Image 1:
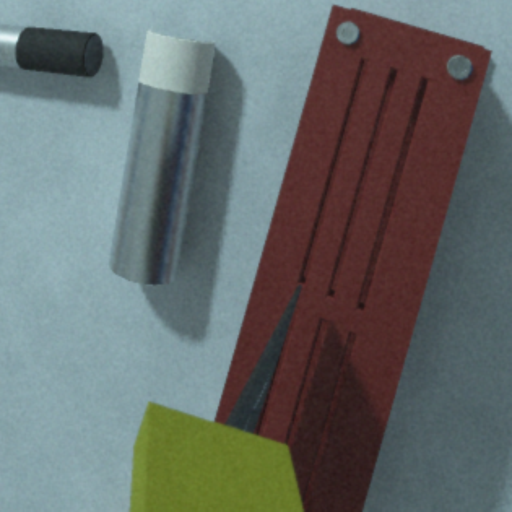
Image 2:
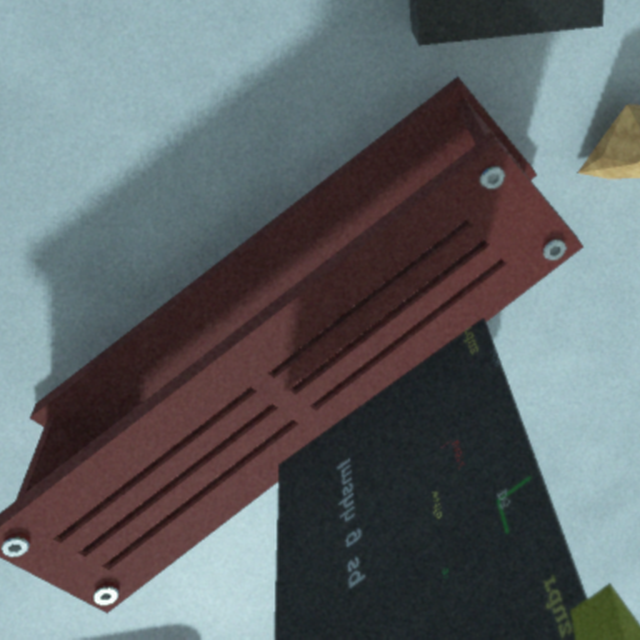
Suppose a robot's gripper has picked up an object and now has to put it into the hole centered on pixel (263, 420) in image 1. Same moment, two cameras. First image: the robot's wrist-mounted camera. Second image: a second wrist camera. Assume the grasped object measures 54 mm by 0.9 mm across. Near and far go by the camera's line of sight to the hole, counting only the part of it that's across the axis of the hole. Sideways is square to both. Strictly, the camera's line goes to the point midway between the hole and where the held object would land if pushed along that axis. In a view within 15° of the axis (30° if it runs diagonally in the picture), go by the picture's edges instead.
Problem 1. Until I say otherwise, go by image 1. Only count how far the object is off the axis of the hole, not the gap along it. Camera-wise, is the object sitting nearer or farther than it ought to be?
nearer
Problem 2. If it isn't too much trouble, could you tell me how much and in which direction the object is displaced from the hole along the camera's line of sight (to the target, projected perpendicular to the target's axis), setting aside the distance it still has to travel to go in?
9.1 mm toward the camera
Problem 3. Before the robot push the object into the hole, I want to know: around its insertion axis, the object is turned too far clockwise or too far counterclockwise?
Too far clockwise
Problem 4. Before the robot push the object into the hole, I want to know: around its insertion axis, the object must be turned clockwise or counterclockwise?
Counterclockwise
